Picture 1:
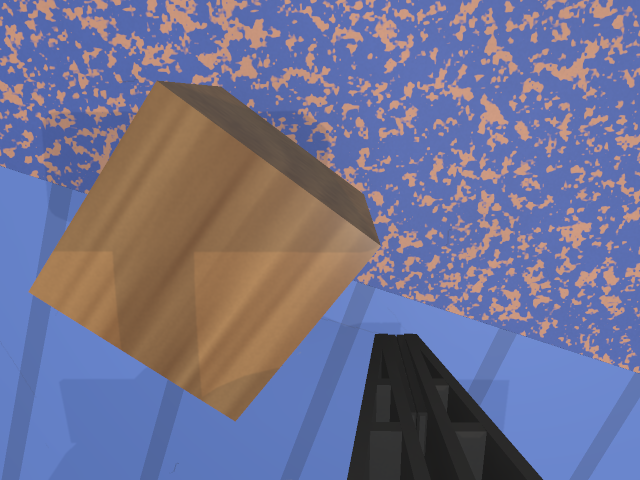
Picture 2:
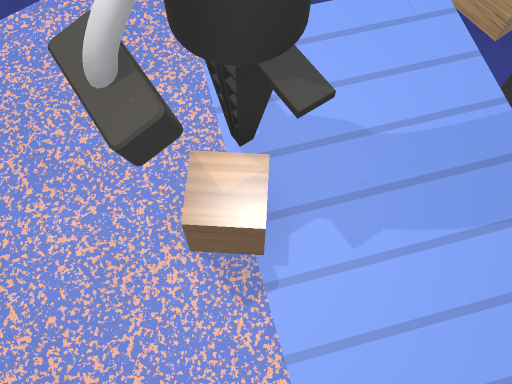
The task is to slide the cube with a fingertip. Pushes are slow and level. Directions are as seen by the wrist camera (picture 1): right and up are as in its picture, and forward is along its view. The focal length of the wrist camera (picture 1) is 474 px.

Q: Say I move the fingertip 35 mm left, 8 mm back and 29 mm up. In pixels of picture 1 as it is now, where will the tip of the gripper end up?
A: [276, 254]

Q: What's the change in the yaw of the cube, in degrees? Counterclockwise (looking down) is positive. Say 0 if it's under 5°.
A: 0
